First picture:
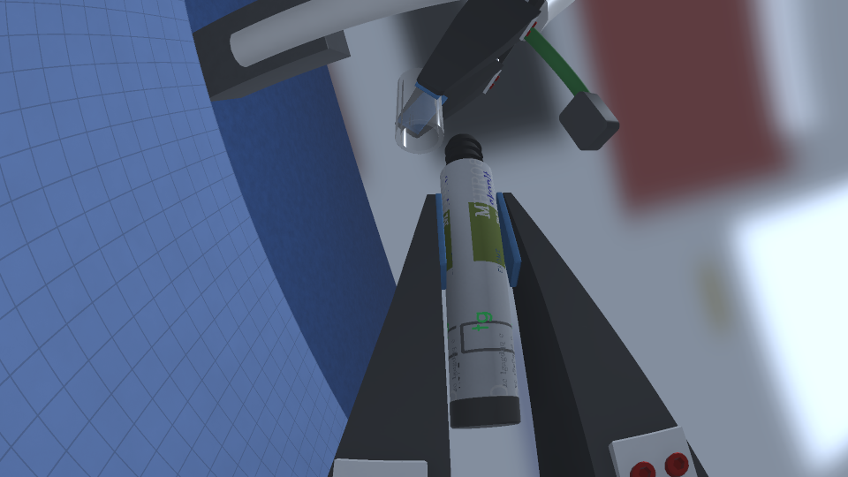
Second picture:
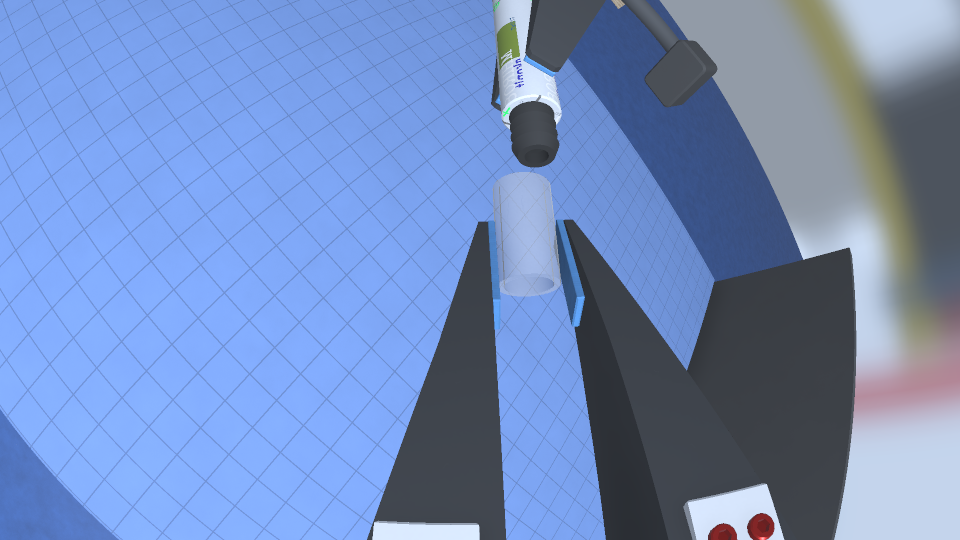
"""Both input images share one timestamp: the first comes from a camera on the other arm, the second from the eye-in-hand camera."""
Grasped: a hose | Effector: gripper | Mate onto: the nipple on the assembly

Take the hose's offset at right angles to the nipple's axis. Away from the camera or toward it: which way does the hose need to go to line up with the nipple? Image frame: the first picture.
away
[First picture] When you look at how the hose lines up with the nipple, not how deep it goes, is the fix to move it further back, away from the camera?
Yes
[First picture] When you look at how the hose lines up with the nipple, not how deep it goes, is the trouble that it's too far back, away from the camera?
No
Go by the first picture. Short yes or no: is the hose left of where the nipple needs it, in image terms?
Yes
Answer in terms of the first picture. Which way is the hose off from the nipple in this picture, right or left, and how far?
Left, 19.1 mm
